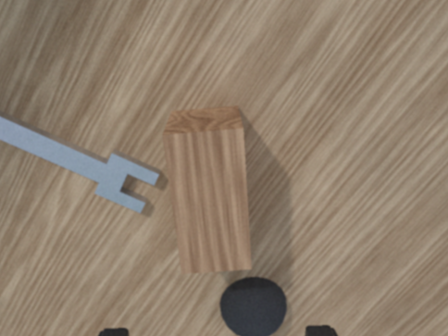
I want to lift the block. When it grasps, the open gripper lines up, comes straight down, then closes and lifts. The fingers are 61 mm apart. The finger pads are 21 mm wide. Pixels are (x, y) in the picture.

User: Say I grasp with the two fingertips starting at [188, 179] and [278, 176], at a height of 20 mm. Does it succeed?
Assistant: No.
